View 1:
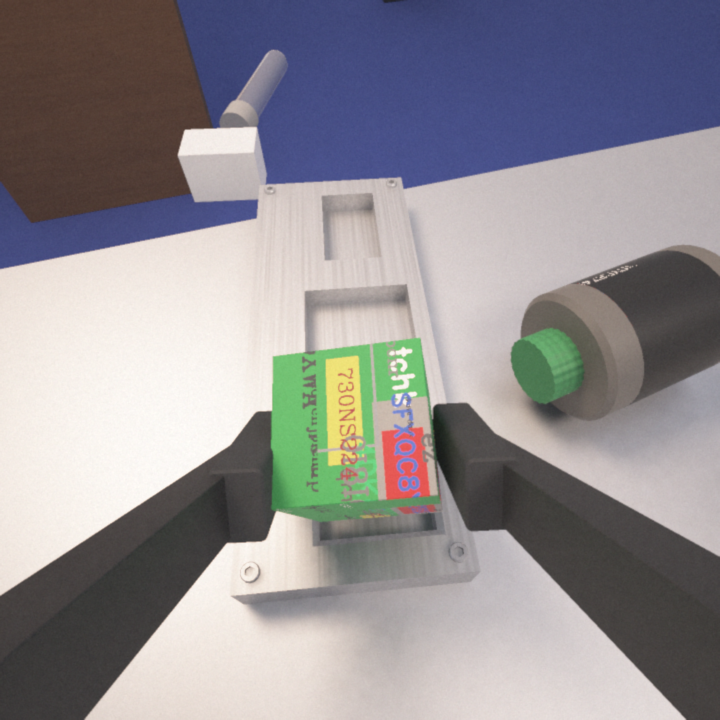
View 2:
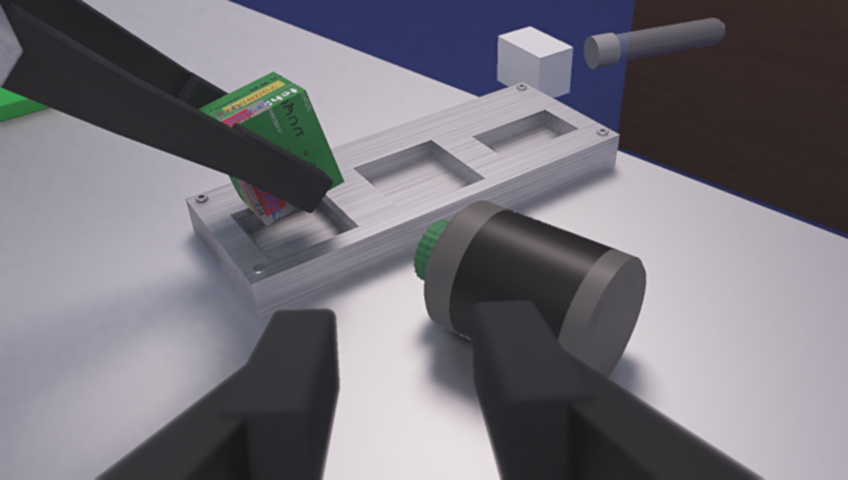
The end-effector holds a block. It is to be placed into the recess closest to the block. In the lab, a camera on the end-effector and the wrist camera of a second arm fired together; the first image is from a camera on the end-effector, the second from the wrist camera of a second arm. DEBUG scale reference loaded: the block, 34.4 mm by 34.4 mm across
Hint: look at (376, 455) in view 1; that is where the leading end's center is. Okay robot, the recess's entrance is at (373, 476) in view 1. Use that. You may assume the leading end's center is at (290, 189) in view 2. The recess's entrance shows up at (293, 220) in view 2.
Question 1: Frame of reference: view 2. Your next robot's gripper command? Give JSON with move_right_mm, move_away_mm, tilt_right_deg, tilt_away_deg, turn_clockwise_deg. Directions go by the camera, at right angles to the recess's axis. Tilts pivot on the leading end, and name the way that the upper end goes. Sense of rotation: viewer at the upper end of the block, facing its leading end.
{"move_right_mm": -0.7, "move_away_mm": 0.8, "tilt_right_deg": 14, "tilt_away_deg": -6, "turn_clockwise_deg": -2}

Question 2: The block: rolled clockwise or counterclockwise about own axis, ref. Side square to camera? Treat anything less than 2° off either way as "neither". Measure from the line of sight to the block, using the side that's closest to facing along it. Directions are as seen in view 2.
counterclockwise

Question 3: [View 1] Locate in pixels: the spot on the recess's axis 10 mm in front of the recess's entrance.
(373, 464)

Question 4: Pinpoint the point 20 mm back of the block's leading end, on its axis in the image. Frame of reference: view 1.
(364, 440)

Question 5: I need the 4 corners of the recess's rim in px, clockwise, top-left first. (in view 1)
(316, 430), (420, 422), (438, 528), (319, 539)

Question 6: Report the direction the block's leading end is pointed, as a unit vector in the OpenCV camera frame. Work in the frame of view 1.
[0.16, 0.36, 0.92]

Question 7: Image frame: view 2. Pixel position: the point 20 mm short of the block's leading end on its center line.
(270, 146)

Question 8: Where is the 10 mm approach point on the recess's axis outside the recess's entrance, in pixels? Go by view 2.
(290, 200)

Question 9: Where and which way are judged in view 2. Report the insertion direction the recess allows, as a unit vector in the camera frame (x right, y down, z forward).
[0.04, 0.80, 0.60]

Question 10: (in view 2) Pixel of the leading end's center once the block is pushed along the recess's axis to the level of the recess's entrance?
(295, 221)

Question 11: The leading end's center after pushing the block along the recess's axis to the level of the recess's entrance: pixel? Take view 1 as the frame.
(376, 475)
